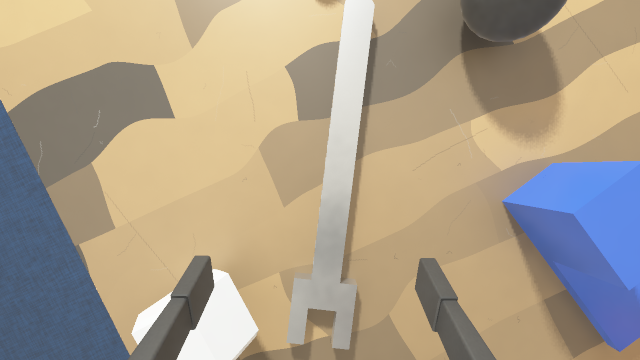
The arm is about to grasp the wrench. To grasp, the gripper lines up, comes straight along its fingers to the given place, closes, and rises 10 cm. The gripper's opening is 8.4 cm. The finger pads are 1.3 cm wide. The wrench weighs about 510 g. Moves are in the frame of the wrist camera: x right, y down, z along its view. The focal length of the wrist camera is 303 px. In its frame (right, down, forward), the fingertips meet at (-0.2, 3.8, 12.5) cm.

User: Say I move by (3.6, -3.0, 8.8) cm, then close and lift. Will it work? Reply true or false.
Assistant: true
